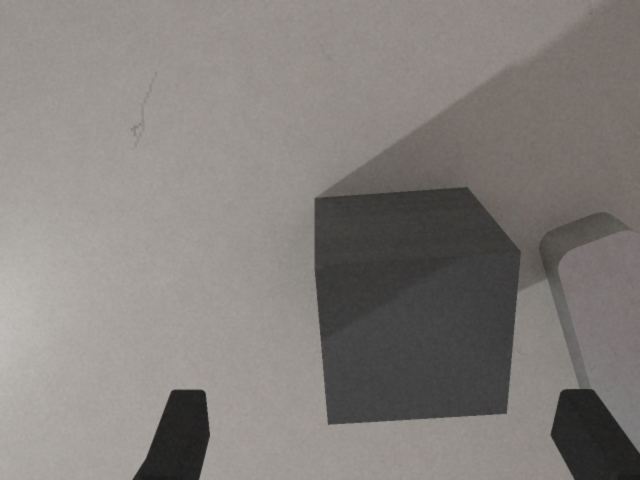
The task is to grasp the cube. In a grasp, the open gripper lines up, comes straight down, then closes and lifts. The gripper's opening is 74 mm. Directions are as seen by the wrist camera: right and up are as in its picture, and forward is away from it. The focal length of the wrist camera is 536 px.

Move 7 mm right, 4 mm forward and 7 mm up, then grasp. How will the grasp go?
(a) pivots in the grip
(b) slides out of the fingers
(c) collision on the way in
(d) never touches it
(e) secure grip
d

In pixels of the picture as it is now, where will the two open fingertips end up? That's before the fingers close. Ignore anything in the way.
(242, 373) and (575, 372)

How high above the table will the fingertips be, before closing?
48 mm
